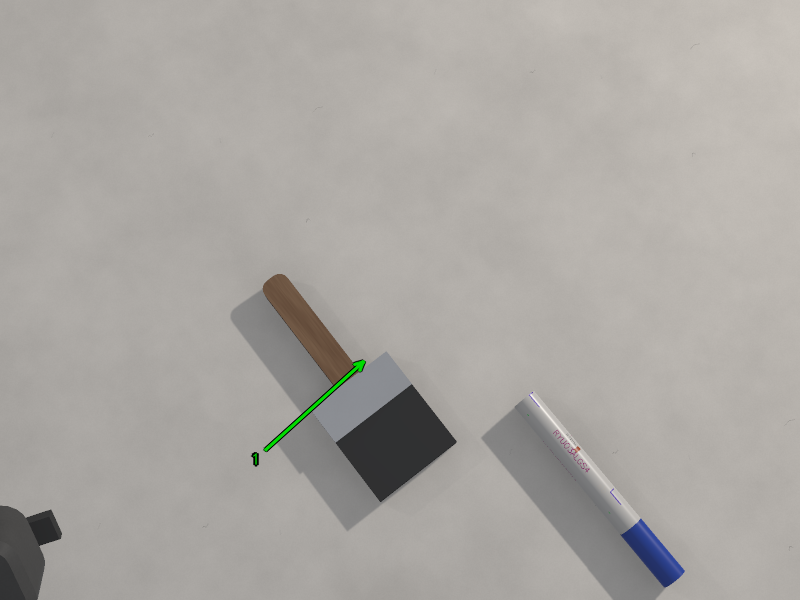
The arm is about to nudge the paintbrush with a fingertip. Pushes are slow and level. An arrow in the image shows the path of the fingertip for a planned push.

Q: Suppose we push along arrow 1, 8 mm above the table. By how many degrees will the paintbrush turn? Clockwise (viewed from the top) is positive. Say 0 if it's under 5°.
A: 33
